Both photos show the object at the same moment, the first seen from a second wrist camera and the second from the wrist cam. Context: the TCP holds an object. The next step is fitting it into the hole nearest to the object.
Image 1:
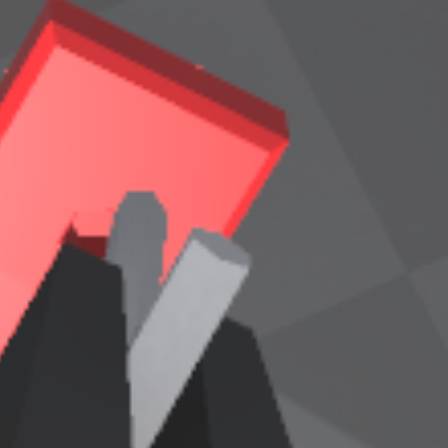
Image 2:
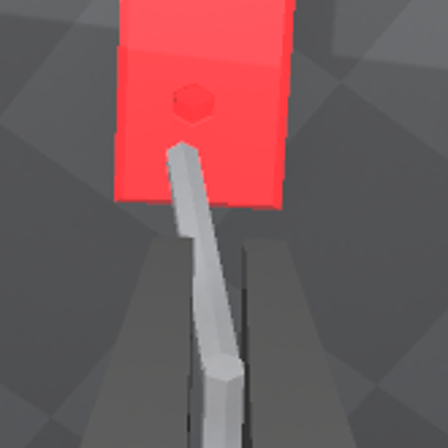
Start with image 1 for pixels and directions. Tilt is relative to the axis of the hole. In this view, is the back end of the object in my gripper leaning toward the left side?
Yes
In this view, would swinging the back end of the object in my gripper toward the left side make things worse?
Yes
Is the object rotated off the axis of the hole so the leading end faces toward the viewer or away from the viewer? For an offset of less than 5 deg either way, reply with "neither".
Away
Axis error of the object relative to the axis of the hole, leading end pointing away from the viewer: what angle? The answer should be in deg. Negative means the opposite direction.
8
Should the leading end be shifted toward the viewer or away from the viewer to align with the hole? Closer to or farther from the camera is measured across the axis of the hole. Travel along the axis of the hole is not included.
Away
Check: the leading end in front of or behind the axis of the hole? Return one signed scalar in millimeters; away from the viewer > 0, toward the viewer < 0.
-3.1
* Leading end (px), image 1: (141, 214)
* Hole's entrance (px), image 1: (95, 240)
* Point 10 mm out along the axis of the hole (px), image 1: (95, 326)
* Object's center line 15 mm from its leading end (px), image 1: (126, 311)
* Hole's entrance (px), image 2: (193, 105)
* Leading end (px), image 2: (181, 156)
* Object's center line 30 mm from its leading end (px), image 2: (219, 364)
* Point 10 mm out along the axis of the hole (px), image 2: (191, 151)
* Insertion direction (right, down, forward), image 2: [0.04, -0.27, 0.96]
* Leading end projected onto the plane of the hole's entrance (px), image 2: (182, 143)
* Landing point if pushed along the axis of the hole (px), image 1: (140, 193)
